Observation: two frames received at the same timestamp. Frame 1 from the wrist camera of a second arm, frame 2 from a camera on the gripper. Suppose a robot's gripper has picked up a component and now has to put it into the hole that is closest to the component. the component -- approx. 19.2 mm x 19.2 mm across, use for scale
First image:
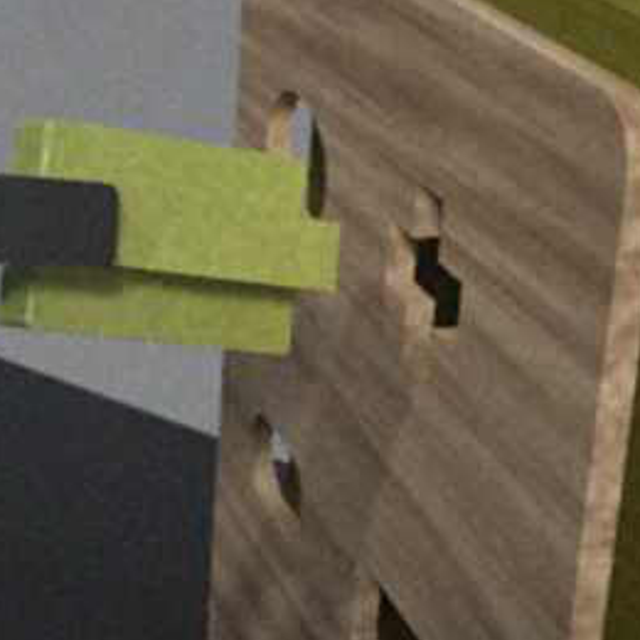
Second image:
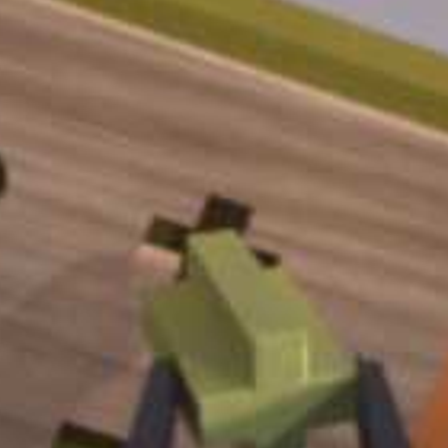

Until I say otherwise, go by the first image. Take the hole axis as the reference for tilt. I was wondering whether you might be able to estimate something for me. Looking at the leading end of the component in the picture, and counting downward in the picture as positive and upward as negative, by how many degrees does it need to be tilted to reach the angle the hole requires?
-8.2°
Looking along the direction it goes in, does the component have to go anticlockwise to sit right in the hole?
No
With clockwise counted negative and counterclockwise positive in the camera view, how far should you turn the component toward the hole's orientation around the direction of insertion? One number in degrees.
-19.7°
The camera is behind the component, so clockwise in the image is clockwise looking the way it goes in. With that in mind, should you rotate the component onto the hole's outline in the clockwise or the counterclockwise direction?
Rotate it in the clockwise direction.
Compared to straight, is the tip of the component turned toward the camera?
No
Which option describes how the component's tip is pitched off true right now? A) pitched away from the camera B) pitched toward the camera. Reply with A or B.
A
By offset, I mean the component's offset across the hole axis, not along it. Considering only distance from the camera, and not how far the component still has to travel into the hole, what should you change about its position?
Move it farther from the camera
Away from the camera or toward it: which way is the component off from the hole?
toward
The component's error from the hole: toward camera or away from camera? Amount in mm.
Toward camera, 1.3 mm.
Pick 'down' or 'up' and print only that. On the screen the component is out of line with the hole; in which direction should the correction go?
down
